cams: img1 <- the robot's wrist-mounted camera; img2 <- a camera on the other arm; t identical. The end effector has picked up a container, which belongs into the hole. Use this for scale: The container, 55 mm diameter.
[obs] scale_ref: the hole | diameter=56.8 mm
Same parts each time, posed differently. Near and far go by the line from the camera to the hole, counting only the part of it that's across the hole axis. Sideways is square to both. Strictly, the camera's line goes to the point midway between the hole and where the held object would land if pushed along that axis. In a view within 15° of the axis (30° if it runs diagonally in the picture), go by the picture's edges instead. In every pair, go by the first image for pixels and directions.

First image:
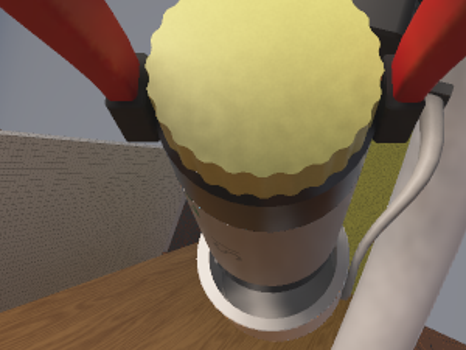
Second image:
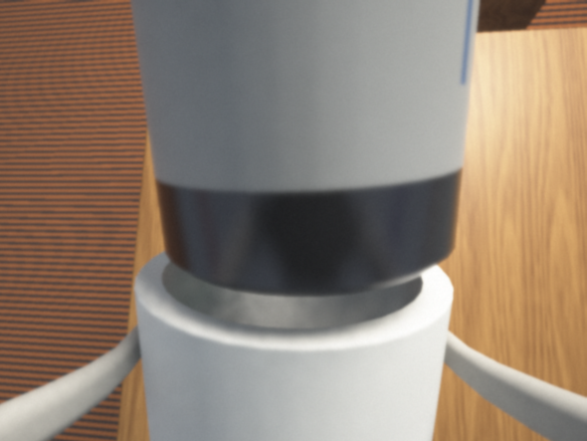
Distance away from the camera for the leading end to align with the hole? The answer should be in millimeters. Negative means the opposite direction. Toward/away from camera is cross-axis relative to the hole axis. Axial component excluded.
-8
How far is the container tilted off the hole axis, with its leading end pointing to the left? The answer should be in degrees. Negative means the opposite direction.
3.1

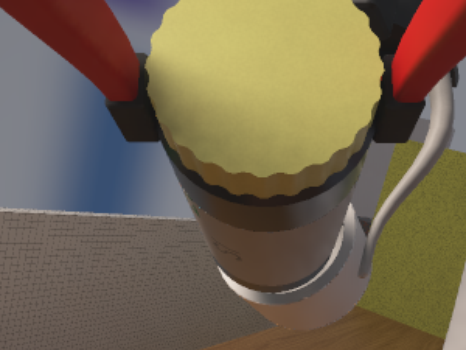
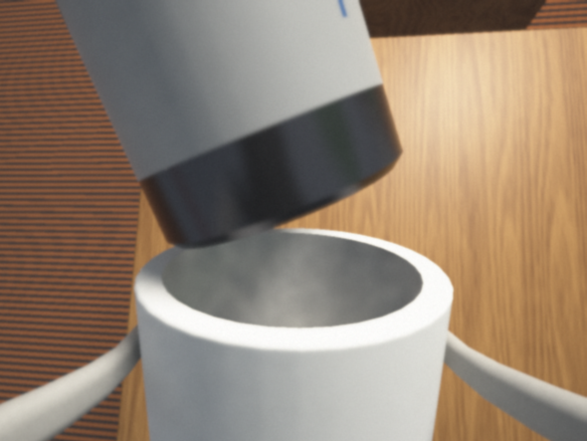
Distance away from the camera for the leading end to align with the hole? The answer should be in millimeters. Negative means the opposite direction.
4
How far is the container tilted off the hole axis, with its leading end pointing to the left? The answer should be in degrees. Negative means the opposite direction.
10.7
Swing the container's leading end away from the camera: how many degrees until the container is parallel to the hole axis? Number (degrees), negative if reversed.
-18.6

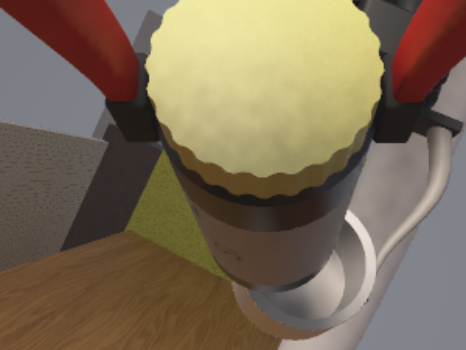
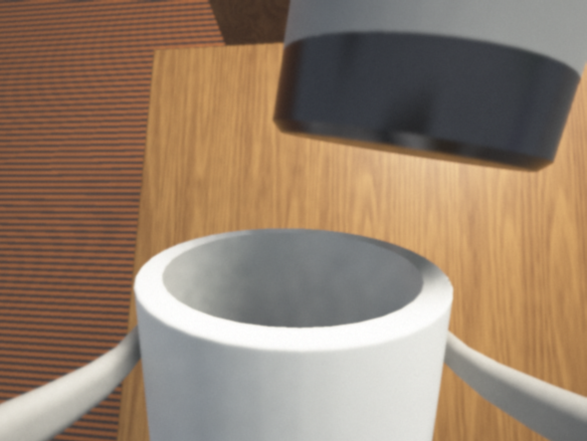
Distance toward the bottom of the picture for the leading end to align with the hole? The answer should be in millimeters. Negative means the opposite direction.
5
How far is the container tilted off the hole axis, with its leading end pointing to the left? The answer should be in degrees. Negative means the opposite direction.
-9.5
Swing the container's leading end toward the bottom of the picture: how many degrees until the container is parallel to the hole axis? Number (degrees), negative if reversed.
0.0

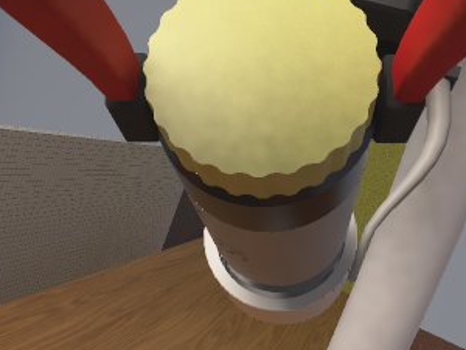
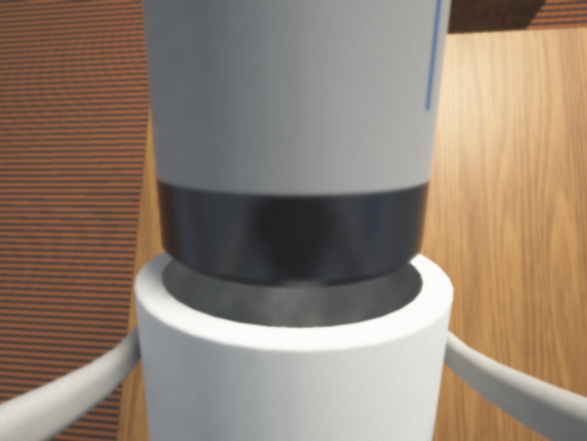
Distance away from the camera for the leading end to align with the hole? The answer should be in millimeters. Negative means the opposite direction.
0
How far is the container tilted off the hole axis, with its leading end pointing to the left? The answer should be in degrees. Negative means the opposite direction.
0.0
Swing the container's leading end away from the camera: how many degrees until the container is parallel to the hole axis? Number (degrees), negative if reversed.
-0.1

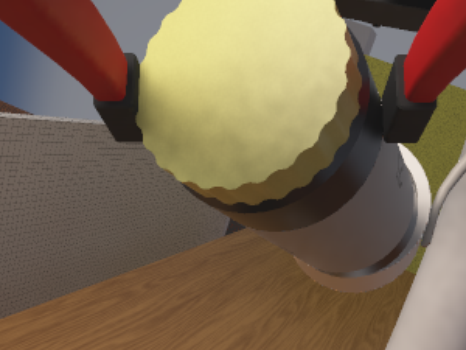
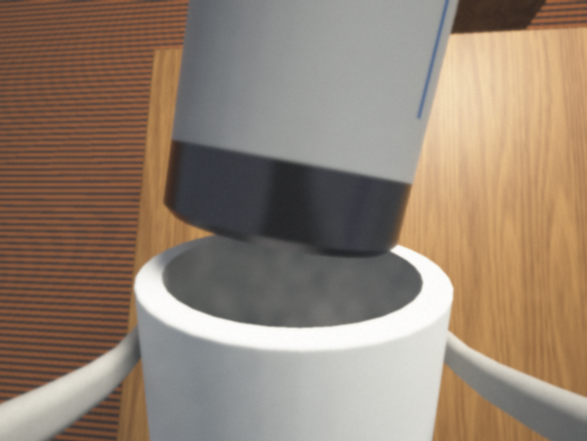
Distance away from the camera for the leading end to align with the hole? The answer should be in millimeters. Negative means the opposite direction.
8
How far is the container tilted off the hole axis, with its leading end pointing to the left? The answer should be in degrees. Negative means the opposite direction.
-11.5
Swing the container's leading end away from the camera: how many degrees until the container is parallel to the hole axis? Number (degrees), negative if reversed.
-1.4

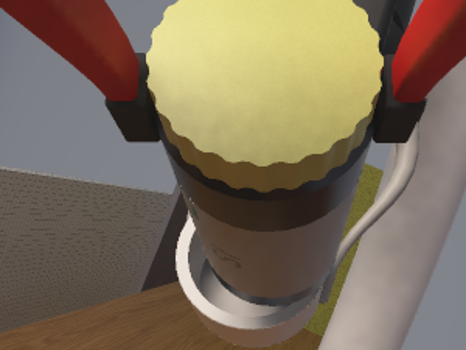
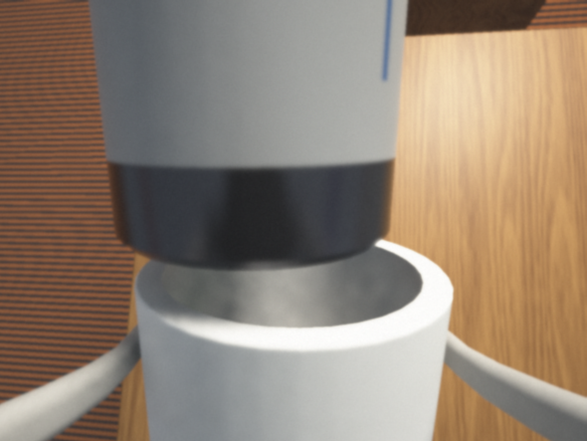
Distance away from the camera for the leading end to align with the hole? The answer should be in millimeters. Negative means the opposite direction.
0
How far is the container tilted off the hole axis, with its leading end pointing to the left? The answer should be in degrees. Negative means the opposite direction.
-0.1
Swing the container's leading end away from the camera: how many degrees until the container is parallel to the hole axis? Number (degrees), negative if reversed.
-1.4
